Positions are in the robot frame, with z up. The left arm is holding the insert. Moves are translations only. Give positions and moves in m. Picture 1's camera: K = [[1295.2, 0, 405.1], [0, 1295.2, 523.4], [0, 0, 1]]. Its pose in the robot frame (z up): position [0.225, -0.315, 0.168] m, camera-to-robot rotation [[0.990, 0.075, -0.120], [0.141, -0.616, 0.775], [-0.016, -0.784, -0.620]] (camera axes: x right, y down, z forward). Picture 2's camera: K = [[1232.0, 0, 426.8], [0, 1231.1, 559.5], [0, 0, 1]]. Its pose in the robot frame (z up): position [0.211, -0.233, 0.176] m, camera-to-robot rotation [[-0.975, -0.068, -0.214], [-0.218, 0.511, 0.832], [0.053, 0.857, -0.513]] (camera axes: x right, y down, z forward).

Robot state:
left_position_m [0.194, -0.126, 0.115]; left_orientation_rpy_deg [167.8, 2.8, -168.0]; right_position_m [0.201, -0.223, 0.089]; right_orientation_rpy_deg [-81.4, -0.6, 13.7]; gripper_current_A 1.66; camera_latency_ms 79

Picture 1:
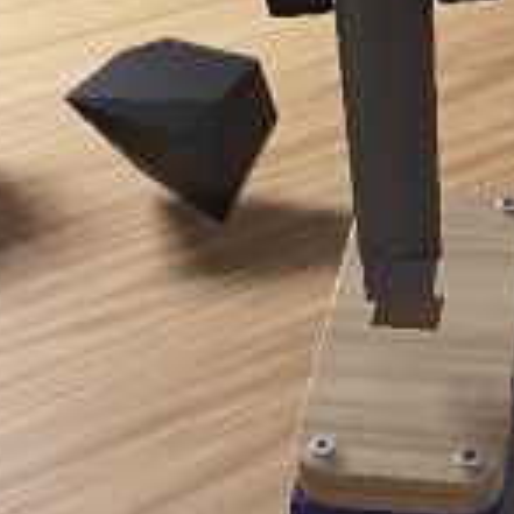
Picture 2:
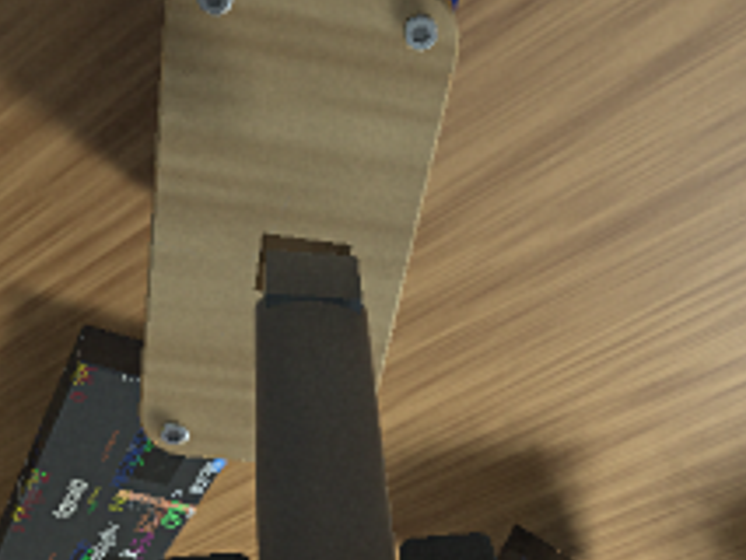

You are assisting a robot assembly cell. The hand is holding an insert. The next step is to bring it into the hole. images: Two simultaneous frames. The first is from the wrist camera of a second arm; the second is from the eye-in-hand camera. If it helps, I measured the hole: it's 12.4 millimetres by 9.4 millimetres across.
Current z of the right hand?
0.089 m
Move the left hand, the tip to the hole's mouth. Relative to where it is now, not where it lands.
[0.000, 0.006, -0.008]
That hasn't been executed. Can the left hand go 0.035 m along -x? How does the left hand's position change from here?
[-0.035, 0.000, 0.000]
